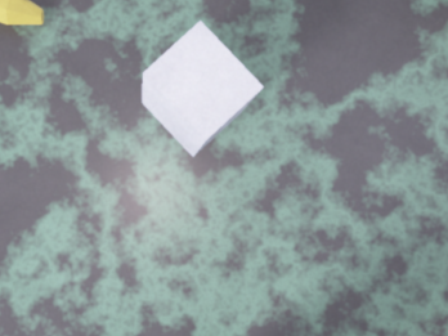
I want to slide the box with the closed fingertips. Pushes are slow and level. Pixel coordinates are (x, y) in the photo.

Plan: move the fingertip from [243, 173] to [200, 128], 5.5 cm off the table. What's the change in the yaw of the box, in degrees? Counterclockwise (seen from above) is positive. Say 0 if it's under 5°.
-8
